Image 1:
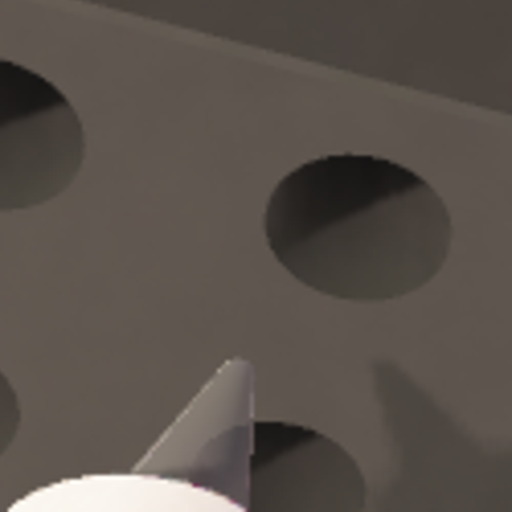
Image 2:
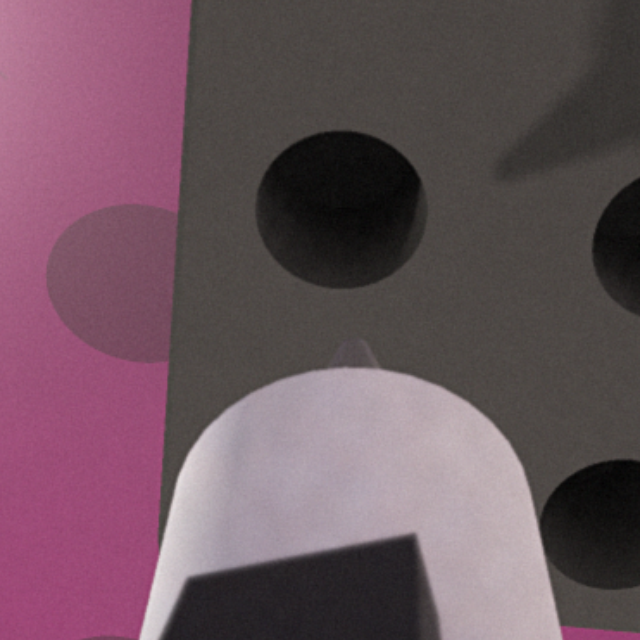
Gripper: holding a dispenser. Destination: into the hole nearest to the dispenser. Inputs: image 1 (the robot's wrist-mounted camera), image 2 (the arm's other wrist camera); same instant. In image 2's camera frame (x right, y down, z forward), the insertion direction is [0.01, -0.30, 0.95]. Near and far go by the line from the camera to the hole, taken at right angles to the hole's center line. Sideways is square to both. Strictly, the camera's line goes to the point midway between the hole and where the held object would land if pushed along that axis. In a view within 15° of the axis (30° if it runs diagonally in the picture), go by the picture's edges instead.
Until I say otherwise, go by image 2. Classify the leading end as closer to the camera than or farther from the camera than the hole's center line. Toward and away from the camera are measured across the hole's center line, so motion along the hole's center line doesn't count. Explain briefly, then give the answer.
Image 2: leading end at (354, 351), hole at (341, 211)
Image 1: leading end at (239, 371), hole at (358, 229)
Let g be the gap along the axis, d the offset away from image 2's camera, and s the offset to the right in image 2
s ≈ 1.4 mm
In image 2 it looks 10.4 mm out along the axis: 0.41 g + 0.91 d - 0.02 s = 10.4
In image 1 it looks 11.4 mm out along the axis: 0.69 g + 0.07 d + 0.72 s = 11.4
Solving: g = 14.6 mm, d = 4.9 mm
Answer: Farther

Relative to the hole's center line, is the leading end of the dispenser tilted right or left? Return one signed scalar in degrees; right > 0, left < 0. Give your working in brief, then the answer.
Leading end at (354, 351)
10 mm back along its center line: (353, 434)
If it were straight, that would be at (352, 432)
The difference has a component of 0.9 px right
At about 14.95 px/mm, that's 0.9 / 14.95 = 0.1 mm
Its tail end leans asin(0.1 / 10) = 1° that way, so its leading end points left
Answer: -1

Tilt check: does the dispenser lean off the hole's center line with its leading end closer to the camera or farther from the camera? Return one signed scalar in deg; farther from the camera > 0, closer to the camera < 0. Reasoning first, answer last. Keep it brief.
Leading end at (354, 351)
10 mm back along its center line: (353, 434)
If it were straight, that would be at (352, 432)
The difference has a component of 2.4 px farther from the camera
At about 12.85 px/mm, that's 2.4 / 12.85 = 0.2 mm
Its tail end leans asin(0.2 / 10) = 1° that way, so its leading end points closer to the camera
Answer: -1
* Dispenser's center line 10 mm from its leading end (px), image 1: (190, 486)
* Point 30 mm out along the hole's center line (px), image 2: (330, 417)
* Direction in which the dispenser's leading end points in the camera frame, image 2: [0.00, -0.32, 0.95]
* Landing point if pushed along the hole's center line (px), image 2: (355, 263)
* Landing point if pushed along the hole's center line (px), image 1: (294, 230)
